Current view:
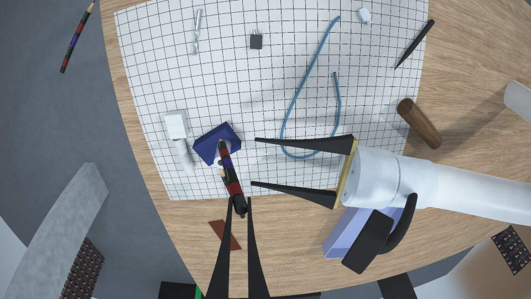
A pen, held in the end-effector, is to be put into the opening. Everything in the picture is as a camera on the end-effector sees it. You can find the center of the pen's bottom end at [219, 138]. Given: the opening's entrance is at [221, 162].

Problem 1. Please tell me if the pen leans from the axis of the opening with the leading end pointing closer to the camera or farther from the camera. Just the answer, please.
farther
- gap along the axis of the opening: 6.3 mm

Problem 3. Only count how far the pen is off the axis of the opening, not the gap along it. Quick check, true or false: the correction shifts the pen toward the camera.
False

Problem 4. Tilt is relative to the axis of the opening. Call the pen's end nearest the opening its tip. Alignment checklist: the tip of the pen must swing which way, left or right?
right
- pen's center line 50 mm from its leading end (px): [225, 157]
